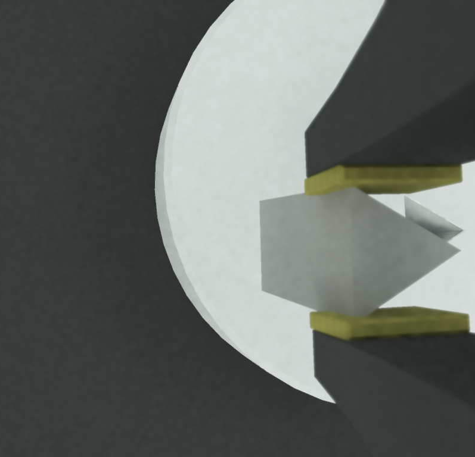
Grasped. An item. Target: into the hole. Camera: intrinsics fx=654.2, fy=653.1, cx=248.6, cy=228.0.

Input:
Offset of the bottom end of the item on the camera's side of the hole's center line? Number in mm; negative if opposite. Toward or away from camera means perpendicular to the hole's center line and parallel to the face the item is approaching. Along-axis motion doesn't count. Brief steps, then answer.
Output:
Tip at [285, 244], hole at [425, 231]
Gap along the axis ≈ 26.6 mm
Pushed straight in, it lands at [255, 247]
Its miss has a component of 171.0 px toward the camera
Scale that way ≈ 3.88 px/mm
Offset = 171.0 / 3.88 = 44.1 mm
=> 44.1
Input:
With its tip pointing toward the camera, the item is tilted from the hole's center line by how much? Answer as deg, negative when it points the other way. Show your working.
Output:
Tip at [285, 244]
30 mm back along its center line: [341, 249]
If it were straight, that would be at [338, 240]
The difference has a component of 2.8 px away from the camera
At about 6.22 px/mm, that's 2.8 / 6.22 = 0.5 mm
Its back end leans asin(0.5 / 30) = 1° that way, so its tip points toward the camera
=> 1
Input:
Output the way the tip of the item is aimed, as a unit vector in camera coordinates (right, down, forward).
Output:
[-0.23, 0.00, 0.97]
